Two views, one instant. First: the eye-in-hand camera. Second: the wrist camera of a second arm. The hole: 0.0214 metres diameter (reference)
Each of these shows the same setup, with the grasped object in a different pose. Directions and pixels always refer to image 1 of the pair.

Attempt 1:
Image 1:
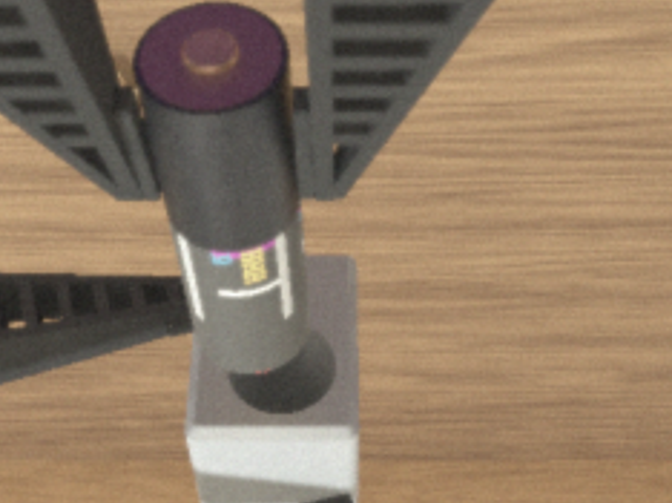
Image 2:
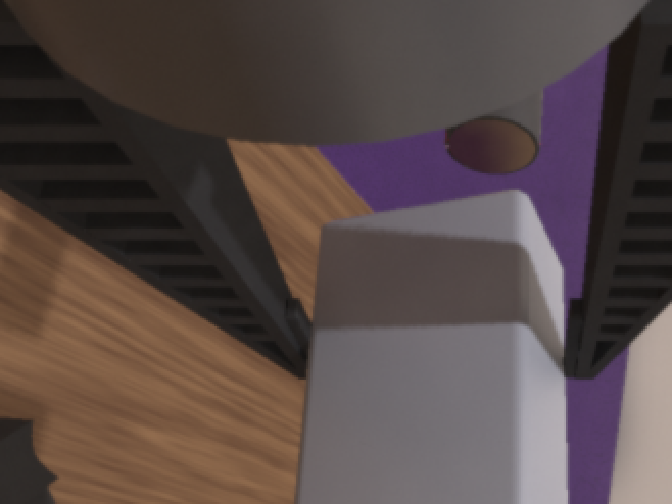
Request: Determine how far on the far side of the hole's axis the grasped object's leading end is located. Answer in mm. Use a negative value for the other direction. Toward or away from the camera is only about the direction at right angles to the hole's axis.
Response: -3

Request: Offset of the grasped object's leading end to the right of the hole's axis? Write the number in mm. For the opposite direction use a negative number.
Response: -5

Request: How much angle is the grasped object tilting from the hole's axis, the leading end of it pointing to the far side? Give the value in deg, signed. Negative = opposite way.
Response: 4

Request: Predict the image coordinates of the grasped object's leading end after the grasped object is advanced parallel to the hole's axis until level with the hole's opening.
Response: [259, 384]

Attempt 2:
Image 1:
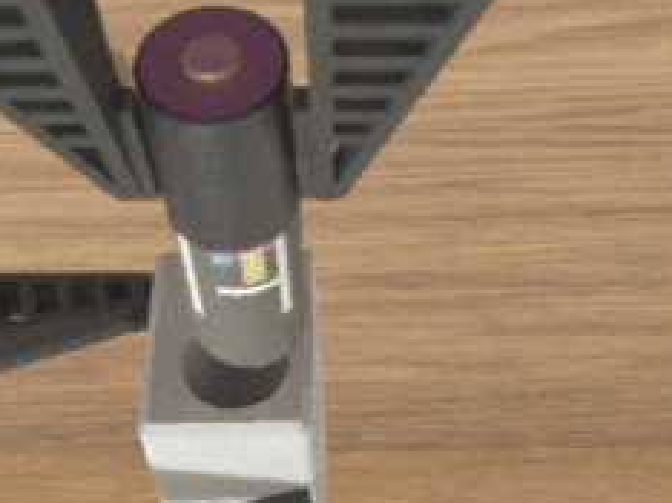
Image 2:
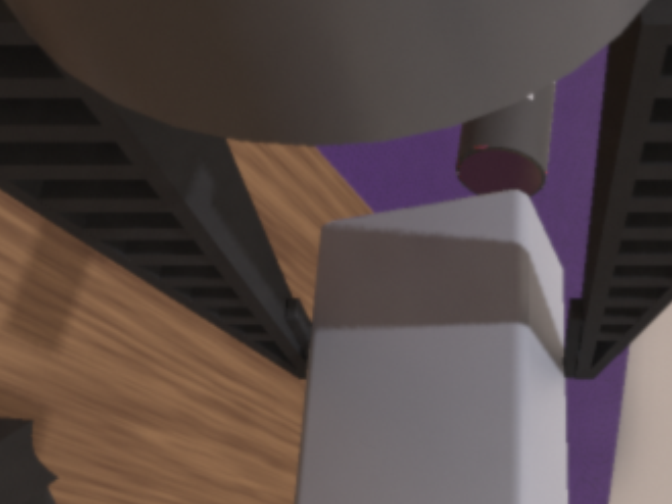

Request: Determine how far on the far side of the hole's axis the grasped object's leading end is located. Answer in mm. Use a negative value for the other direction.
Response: -4

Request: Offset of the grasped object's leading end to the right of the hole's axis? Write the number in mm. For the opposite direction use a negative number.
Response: 4

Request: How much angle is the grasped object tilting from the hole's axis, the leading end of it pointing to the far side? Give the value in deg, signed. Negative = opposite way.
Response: 6

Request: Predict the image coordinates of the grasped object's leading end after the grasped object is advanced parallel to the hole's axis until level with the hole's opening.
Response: [260, 374]

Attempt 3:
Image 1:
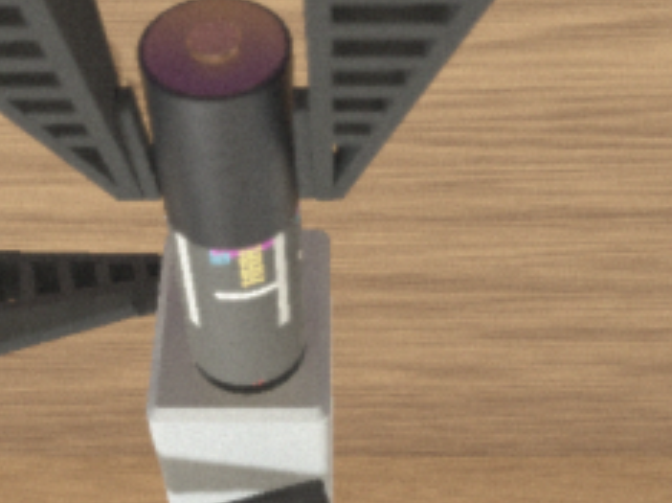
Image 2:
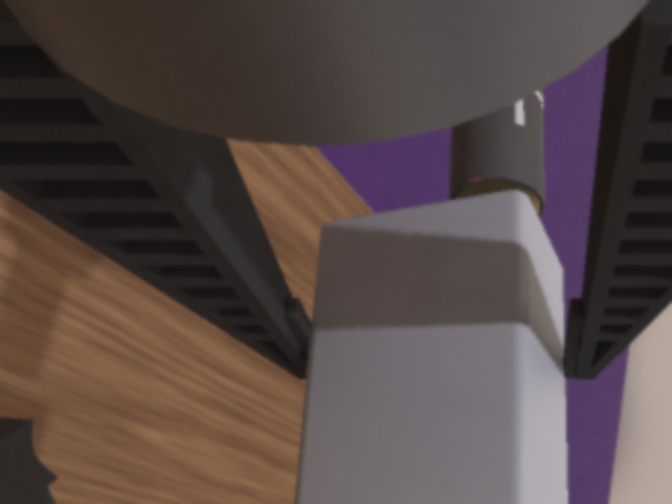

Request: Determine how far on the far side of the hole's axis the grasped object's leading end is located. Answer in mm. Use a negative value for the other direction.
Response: -4

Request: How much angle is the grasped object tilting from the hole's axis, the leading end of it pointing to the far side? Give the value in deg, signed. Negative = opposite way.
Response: 0

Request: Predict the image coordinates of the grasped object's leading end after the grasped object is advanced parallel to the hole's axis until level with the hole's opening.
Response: [250, 361]

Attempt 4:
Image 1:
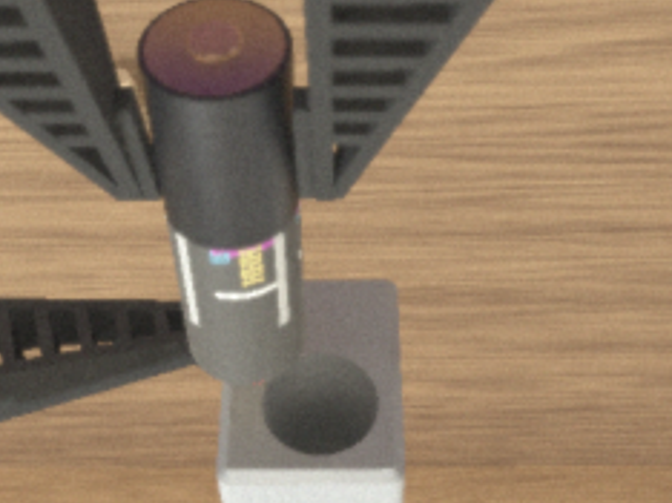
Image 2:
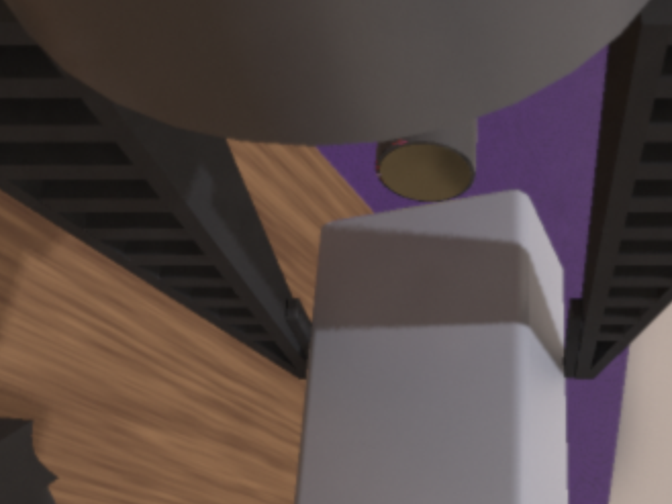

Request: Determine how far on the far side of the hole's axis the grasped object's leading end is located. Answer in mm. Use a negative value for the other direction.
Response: 9

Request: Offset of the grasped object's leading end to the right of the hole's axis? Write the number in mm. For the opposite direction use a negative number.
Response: -12

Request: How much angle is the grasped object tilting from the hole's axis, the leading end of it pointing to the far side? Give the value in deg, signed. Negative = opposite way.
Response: 0

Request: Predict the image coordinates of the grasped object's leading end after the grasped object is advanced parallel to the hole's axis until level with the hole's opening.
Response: [251, 366]
